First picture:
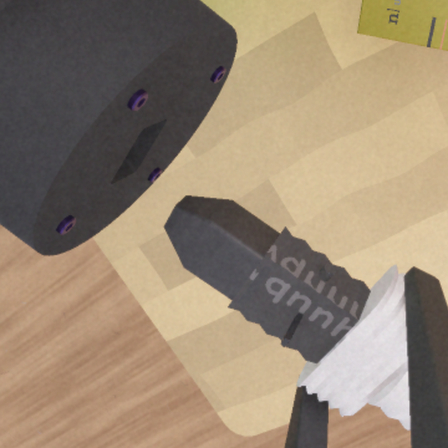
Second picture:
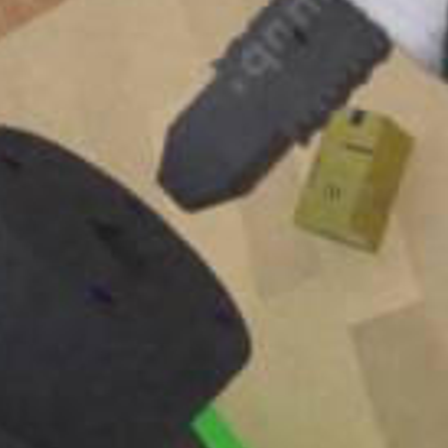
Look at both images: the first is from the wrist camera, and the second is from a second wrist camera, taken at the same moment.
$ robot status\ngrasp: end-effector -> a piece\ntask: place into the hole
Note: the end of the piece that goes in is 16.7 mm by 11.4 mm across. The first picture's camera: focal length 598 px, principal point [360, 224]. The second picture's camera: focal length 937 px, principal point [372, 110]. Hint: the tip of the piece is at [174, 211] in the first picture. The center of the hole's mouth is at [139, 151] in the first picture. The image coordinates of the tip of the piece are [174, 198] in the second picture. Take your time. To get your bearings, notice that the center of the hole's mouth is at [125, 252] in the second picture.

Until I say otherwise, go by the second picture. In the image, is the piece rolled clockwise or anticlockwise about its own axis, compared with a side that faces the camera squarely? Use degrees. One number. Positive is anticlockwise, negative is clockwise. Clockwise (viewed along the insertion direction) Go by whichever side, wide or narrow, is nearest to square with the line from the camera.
-24

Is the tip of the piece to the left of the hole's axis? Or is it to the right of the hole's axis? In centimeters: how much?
left, 0.01 cm

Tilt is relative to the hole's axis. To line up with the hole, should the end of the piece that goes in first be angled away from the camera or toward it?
away

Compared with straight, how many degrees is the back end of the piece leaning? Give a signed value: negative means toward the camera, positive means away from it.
+3°

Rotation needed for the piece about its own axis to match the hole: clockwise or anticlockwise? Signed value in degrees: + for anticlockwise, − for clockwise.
-11

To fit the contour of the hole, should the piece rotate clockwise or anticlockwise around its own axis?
clockwise

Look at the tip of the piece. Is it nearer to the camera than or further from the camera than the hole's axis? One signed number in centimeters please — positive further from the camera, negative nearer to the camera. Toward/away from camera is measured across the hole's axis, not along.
-0.62

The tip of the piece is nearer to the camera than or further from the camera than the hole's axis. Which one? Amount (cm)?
nearer, 0.62 cm
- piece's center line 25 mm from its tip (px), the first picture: [266, 273]
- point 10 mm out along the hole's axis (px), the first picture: [174, 178]
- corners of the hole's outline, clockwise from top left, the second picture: [83, 215], [121, 227], [167, 288], [129, 279]
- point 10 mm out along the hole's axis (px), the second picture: [161, 213]
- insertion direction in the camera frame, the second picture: [-0.68, 0.73, 0.04]
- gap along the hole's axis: 1.53 cm
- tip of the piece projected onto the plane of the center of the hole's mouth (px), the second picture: [117, 259]
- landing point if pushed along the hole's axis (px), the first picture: [120, 168]

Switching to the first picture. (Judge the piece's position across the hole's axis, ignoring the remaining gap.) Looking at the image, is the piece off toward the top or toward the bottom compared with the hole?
It's off toward the bottom of the image.
